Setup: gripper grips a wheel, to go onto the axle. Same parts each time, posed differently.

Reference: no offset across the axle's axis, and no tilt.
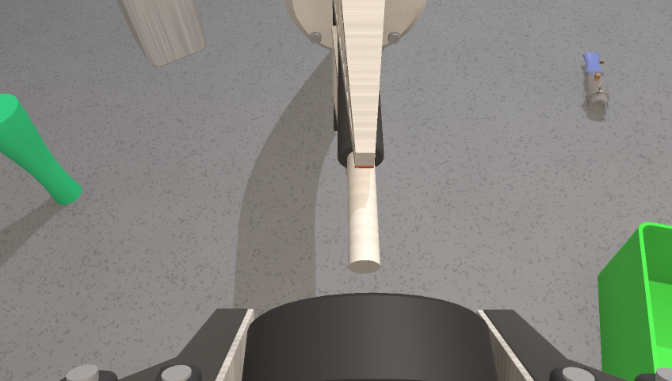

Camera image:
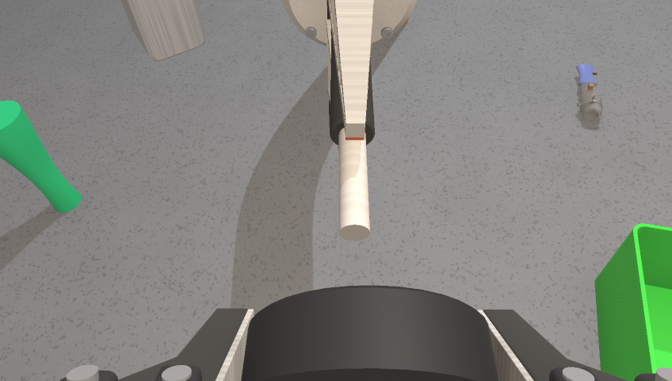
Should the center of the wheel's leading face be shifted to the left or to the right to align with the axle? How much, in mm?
Left, 2.2 mm
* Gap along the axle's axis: 23.3 mm

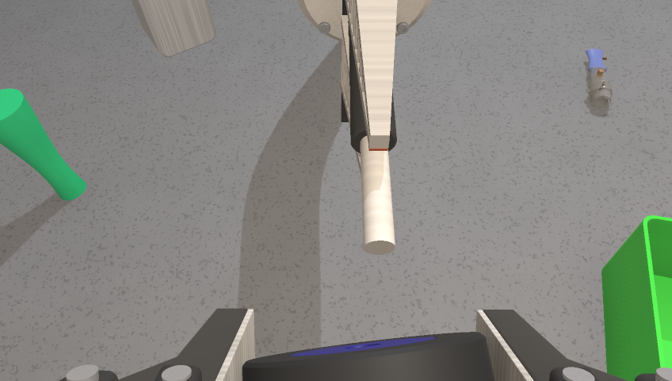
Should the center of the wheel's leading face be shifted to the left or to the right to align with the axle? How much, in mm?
Right, 4.7 mm
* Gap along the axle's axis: 22.6 mm

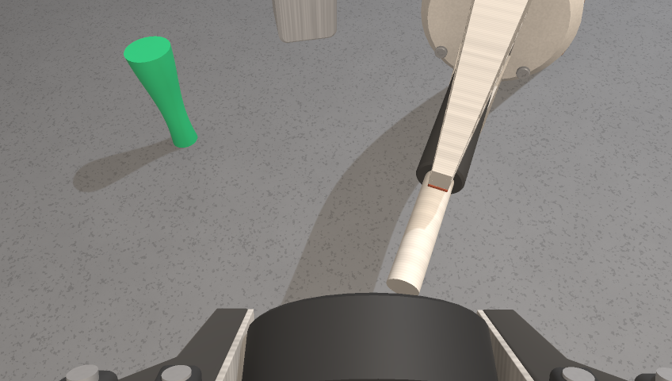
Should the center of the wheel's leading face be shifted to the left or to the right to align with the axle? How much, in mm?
Right, 4.0 mm
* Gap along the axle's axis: 11.7 mm

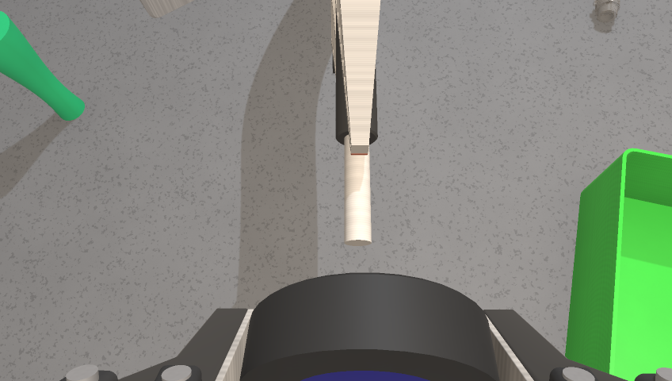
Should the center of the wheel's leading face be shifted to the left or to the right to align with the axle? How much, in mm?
Left, 2.0 mm
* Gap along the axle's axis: 24.4 mm

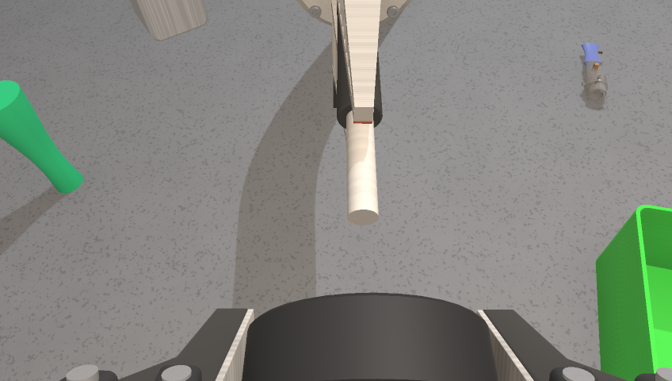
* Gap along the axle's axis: 26.8 mm

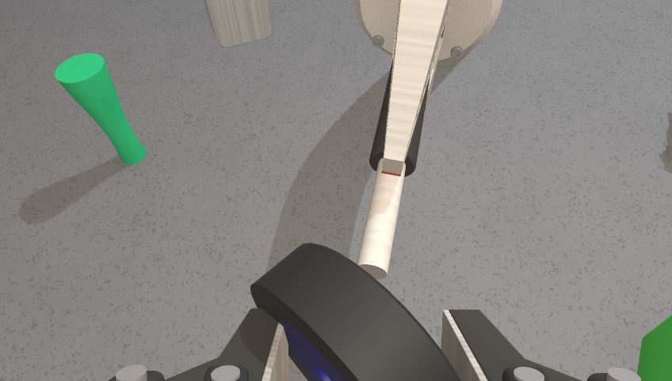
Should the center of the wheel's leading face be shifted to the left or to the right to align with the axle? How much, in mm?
Left, 3.6 mm
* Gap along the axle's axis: 14.4 mm
